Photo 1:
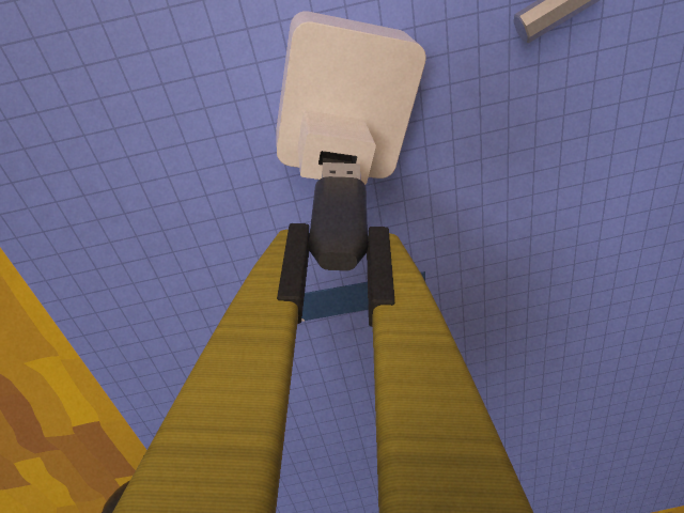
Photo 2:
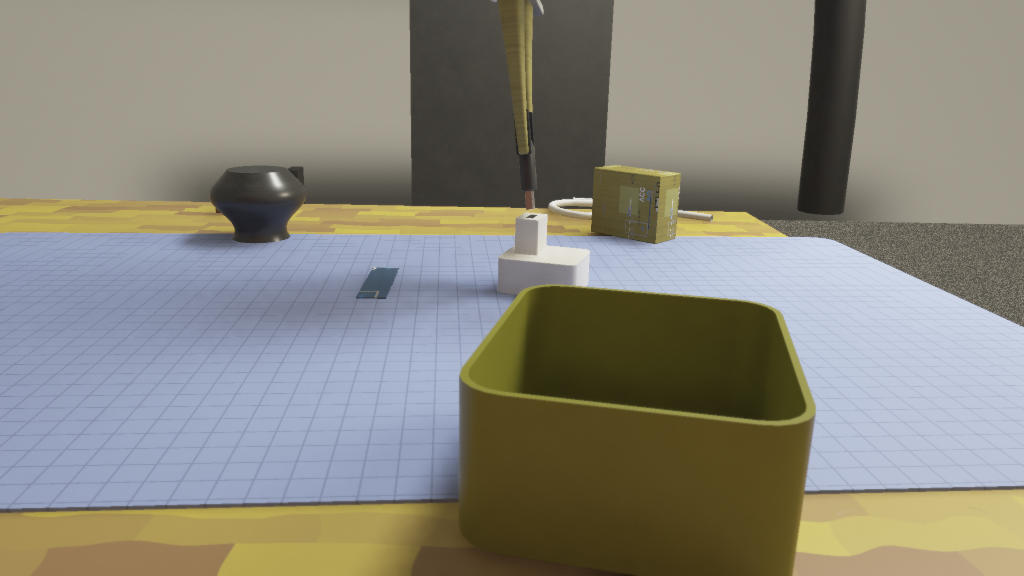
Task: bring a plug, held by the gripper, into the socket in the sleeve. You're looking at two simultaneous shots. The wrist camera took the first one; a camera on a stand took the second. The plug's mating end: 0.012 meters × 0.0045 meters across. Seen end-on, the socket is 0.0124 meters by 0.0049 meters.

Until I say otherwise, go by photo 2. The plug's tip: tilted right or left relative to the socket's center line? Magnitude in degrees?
6 degrees right
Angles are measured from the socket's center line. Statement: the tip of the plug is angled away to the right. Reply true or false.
true
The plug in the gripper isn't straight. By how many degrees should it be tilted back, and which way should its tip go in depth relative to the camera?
8°, tip away from the camera
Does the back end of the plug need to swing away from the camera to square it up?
No
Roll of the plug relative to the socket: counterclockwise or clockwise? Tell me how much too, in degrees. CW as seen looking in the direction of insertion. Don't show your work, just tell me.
10 degrees counterclockwise
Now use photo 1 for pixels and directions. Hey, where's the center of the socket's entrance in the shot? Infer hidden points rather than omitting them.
x=337, y=160
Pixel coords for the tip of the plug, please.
x=341, y=168
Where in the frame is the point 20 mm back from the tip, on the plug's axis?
x=339, y=205
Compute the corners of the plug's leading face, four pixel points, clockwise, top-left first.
x=322, y=161, x=360, y=163, x=359, y=175, x=322, y=174
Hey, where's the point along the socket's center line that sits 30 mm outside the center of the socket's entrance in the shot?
x=349, y=204
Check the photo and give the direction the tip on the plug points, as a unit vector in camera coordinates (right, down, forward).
[0.02, -0.65, 0.76]
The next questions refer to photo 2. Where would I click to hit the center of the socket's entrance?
x=531, y=216
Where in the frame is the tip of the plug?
x=530, y=209
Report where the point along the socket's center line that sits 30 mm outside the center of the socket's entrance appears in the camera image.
x=533, y=169
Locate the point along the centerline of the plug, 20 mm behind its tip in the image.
x=528, y=177
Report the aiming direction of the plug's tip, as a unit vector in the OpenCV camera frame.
[0.07, 0.99, 0.13]
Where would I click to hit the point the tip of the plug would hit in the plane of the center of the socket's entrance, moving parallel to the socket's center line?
x=530, y=216
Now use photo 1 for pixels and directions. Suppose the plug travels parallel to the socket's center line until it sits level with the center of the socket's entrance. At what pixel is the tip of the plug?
x=339, y=162
